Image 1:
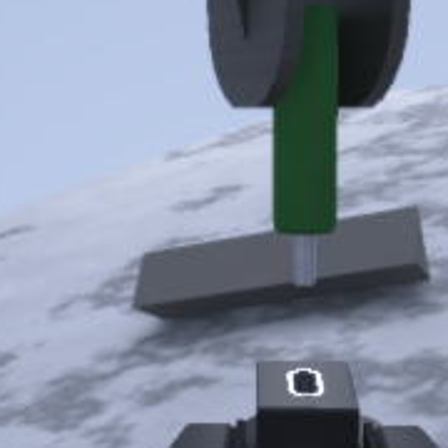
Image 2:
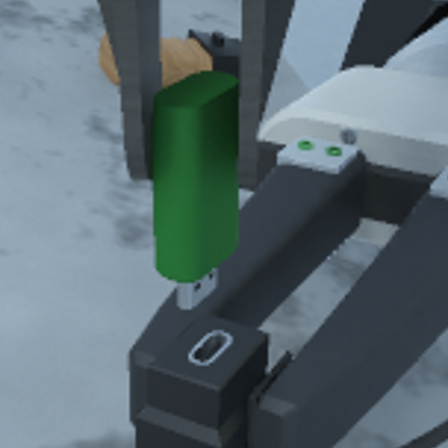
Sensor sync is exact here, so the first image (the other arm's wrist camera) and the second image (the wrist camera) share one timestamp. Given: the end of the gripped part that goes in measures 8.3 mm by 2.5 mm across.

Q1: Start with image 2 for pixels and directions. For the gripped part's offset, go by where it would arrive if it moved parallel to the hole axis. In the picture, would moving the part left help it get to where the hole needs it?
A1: No
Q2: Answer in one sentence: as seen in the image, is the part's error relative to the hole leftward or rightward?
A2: Its error is leftward.
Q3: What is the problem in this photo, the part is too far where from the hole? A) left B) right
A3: A
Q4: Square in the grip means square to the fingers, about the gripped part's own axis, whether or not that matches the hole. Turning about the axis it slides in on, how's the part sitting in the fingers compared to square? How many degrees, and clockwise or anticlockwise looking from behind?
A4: 30.3 degrees clockwise
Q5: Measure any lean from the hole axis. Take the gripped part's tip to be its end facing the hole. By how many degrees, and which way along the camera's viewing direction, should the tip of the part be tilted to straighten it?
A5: 4.9° toward the camera
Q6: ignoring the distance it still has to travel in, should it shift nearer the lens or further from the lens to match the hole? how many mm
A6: further from the lens, 4.6 mm
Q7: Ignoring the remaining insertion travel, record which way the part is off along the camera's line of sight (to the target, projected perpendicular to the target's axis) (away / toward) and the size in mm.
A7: Toward, 4.6 mm
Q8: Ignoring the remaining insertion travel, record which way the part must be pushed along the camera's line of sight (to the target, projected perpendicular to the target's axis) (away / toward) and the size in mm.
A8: Away, 4.6 mm
